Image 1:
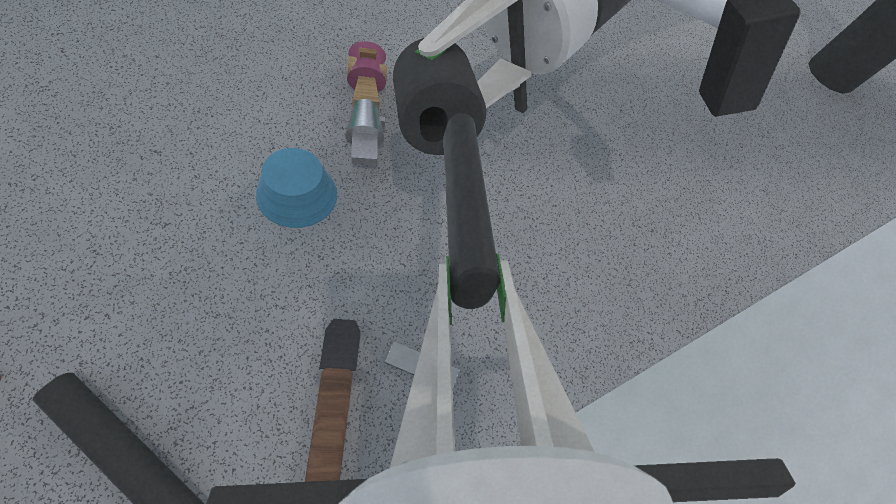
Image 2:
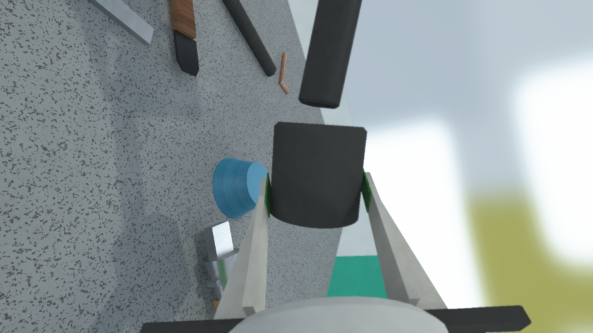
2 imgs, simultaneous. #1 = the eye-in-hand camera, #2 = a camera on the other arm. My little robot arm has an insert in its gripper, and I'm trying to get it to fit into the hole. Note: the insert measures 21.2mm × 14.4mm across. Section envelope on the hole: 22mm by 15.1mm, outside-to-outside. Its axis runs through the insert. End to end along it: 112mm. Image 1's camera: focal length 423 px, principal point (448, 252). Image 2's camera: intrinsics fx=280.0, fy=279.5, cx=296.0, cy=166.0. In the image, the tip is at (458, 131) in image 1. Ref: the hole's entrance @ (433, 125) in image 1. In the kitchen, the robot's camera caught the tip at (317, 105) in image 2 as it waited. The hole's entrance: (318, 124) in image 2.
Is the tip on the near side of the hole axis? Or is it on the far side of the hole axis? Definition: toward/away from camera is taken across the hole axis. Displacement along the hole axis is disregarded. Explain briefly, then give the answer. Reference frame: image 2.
Image 2: tip at (317, 105), hole at (318, 124)
Image 1: tip at (458, 131), hole at (433, 125)
Let g be the gap along the axis, d the offset away from image 2's camera, and s the offset to the right in image 2
s ≈ -0.8 mm
In image 2 it looks 9.2 mm out along the axis: 1.0 g = 9.2
In image 1 it looks 12.1 mm across the axis (right is positive): -1.0 d + 0.02 s = 12.1
Solving: g = 9.2 mm, d = -12.1 mm
Final answer: near side
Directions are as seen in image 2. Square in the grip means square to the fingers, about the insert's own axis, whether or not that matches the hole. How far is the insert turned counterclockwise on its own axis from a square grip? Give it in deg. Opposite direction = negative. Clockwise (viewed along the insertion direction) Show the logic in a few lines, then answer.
Across its tip, its midline runs from (301, 103) to (335, 107)
Square in the fingers, that would run from (299, 101) to (336, 108)
So it's rolled about 20° clockwise
Final answer: -20
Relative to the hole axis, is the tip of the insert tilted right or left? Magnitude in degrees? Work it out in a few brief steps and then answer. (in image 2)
Tip at (317, 105)
30 mm back along its center line: (330, 43)
If it were straight, that would be at (322, 40)
The difference has a component of 8.4 px right
At about 2.1 px/mm, that's 8.4 / 2.1 = 4.0 mm
Its back end leans asin(4.0 / 30) = 8° that way, so its tip points left
Final answer: left, 8°
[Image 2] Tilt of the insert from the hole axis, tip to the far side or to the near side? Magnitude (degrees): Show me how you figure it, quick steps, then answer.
Tip at (317, 105)
30 mm back along its center line: (330, 43)
If it were straight, that would be at (322, 40)
The difference has a component of 1.9 px to the far side
At about 0.61 px/mm, that's 1.9 / 0.61 = 3.1 mm
Its back end leans asin(3.1 / 30) = 6° that way, so its tip points to the near side
Final answer: near side, 6°
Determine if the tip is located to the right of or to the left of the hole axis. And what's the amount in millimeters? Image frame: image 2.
left, 0.8 mm
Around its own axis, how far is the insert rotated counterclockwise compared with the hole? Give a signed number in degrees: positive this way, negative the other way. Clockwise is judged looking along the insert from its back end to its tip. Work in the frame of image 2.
-20
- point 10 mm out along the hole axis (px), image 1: (436, 135)
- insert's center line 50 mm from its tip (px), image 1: (464, 185)
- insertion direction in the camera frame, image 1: [-0.15, -0.76, 0.64]
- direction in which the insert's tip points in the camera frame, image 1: [-0.03, -0.68, 0.73]
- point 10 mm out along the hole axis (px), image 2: (319, 105)
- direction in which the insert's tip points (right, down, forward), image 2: [-0.20, 0.98, 0.06]
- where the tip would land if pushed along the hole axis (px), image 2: (316, 123)
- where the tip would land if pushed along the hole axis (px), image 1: (456, 121)
